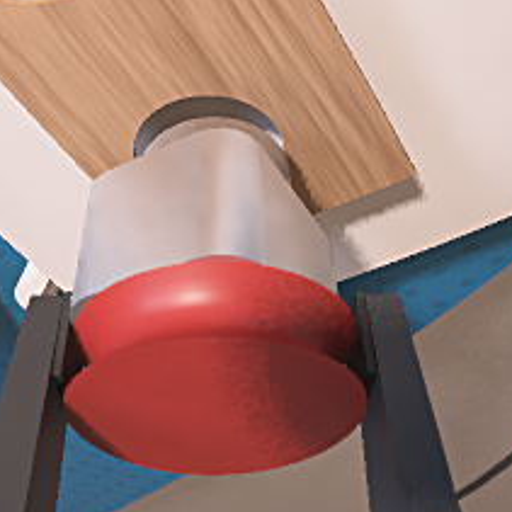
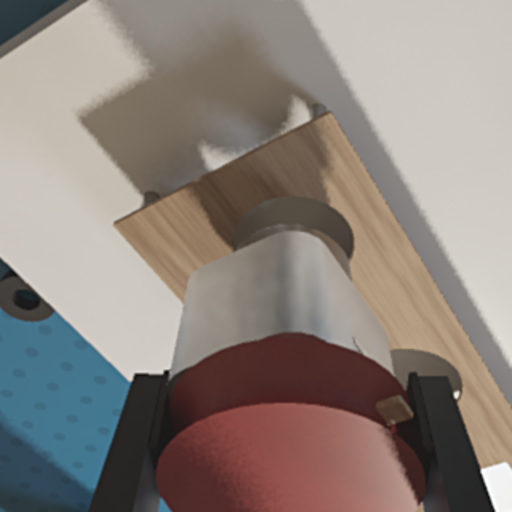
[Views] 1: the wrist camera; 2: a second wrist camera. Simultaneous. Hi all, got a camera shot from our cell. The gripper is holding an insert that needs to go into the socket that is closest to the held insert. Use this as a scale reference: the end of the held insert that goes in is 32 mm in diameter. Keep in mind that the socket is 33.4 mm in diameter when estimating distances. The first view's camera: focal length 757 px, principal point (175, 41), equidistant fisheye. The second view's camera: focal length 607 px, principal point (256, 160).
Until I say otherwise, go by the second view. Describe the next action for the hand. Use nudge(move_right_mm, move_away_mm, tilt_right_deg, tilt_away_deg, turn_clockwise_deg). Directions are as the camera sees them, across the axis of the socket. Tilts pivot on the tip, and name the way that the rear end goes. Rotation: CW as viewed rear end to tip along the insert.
nudge(1.3, -1.8, 1, -1, 0)
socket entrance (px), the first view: (208, 153)
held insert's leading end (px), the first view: (213, 171)
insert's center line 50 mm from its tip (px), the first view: (214, 375)
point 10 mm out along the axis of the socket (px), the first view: (207, 185)
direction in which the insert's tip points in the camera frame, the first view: [0.03, -0.56, 0.83]
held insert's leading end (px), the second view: (288, 270)
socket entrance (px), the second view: (293, 246)
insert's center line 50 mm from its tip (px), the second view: (289, 446)
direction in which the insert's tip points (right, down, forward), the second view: [0.05, -0.53, 0.85]
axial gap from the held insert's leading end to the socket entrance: 7 mm
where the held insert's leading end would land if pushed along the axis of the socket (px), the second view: (288, 252)
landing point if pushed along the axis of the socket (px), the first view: (213, 147)
